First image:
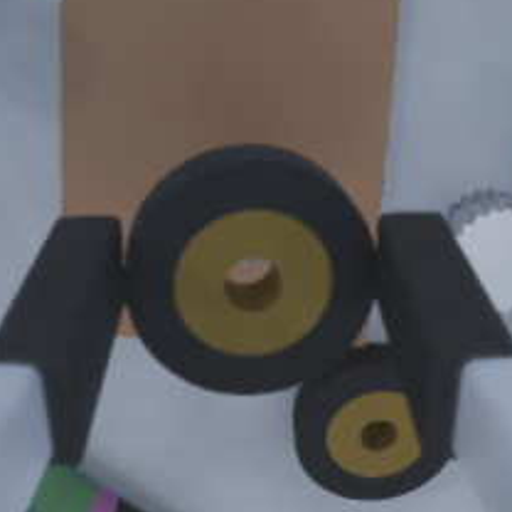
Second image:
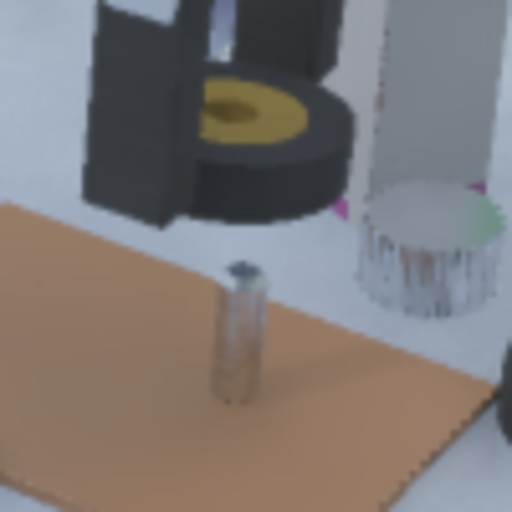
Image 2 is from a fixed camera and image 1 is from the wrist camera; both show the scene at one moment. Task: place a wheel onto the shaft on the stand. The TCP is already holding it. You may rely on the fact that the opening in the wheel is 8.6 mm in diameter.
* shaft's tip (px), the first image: (246, 247)
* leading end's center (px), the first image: (245, 258)
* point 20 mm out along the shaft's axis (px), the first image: (246, 295)
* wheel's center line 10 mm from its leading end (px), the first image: (253, 284)
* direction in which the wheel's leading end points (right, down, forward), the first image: [-0.12, -0.30, 0.95]
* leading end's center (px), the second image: (222, 171)
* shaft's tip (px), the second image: (243, 271)
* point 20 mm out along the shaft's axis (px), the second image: (252, 160)
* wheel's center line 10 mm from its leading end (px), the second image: (230, 112)
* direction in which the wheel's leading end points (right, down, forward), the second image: [-0.03, 0.89, 0.46]
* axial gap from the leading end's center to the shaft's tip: 17 mm
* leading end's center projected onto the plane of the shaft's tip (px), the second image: (216, 262)
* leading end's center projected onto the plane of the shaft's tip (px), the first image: (245, 222)
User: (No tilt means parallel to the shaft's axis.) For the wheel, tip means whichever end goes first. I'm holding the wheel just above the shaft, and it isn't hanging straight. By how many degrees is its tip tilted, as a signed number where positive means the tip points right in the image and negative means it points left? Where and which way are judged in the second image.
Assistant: -3°
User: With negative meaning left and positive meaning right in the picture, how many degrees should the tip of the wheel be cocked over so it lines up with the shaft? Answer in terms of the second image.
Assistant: 3°
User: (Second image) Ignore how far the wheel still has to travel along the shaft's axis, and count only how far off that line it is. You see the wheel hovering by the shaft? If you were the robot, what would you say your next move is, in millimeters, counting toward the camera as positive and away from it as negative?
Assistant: +2 mm
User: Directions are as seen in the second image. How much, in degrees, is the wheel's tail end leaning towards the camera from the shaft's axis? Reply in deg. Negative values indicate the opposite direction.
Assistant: -6
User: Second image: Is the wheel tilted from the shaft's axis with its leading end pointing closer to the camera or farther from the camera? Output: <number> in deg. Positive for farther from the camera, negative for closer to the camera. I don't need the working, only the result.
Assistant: -6
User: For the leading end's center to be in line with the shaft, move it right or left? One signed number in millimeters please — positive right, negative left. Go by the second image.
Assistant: 4
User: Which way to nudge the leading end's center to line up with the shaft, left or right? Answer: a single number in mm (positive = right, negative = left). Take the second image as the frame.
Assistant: 4
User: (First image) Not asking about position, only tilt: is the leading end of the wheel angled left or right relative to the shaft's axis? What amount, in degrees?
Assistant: left, 6°
